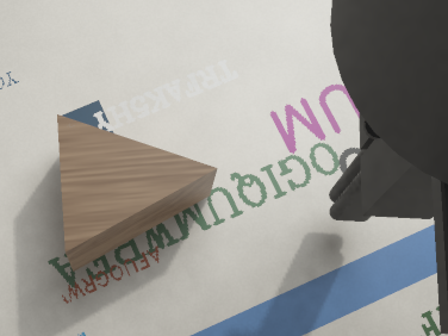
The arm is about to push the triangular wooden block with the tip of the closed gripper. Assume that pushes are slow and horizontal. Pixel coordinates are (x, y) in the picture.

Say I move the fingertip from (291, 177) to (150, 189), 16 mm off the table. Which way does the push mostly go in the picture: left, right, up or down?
left

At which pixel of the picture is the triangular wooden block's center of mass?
(114, 191)

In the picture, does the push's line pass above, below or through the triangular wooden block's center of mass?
Through it

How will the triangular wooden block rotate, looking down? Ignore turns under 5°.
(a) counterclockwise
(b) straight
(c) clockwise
b
